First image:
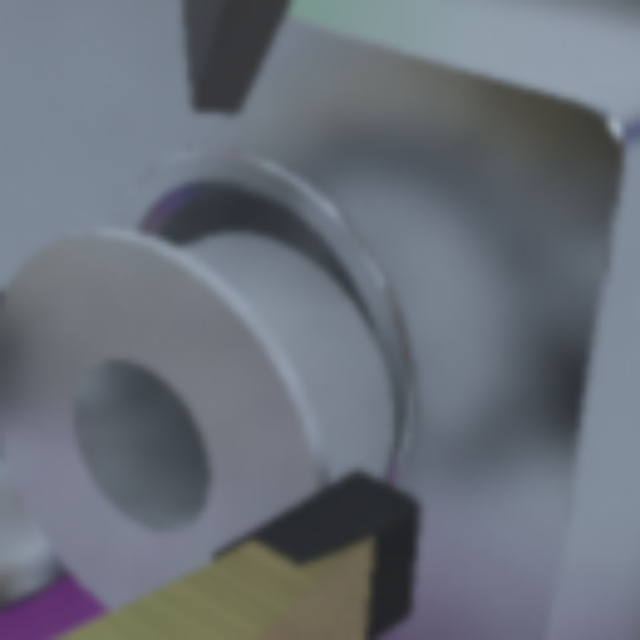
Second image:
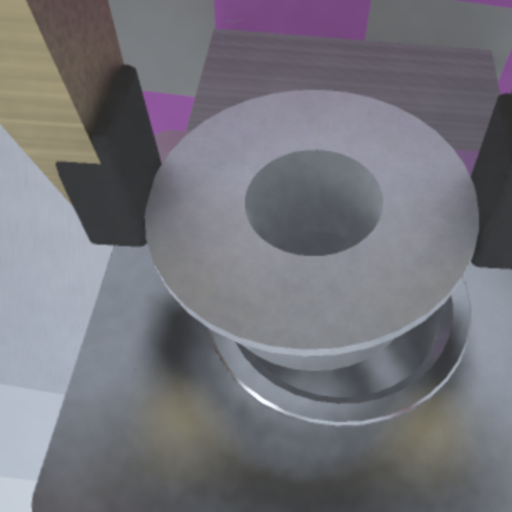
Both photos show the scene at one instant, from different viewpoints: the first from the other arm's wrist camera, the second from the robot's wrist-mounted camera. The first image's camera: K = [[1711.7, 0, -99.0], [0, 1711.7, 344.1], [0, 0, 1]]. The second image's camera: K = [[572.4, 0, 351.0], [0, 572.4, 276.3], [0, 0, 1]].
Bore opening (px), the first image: [245, 342]
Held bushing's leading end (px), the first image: [263, 381]
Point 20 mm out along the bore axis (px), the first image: [131, 400]
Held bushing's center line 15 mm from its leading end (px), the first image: [181, 424]
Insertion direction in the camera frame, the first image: [0.79, -0.34, 0.51]
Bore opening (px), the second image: [341, 296]
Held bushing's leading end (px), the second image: [317, 277]
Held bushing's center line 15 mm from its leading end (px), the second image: [315, 228]
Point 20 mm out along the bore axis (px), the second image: [348, 229]
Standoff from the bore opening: 2.1 mm
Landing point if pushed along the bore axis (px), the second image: [316, 283]
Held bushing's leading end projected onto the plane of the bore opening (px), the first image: [274, 375]
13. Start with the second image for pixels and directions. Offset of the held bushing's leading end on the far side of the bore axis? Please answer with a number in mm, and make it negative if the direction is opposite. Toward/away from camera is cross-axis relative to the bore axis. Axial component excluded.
+2.7
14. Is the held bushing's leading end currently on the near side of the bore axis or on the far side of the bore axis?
Far side
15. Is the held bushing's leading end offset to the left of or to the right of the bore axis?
Left
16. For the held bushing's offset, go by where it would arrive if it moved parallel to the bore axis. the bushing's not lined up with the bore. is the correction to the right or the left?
to the right
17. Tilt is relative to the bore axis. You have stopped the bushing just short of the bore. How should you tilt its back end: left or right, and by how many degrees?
Right, 2.4°
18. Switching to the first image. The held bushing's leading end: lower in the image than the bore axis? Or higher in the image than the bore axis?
Lower
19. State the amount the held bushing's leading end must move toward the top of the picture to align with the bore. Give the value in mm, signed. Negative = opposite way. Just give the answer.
+5.2
